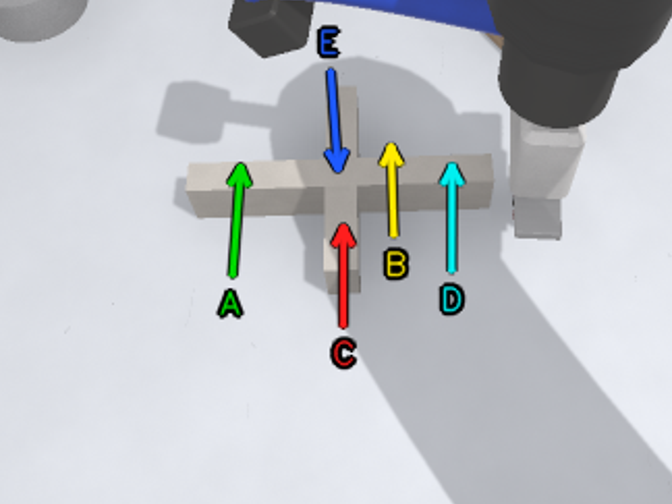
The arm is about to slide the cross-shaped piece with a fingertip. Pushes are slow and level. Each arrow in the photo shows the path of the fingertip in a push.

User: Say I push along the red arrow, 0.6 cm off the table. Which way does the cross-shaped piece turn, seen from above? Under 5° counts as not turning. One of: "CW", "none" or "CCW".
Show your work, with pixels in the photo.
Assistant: The push goes from (343, 325) to (343, 227).
In the photo, it goes mostly up.
The center of mass is at (342, 186). Projected to the push's height, it's at (343, 194).
The push's line passes through the center of mass.
Pushing up, through the center of mass, slides it with almost no turn.
Answer: none
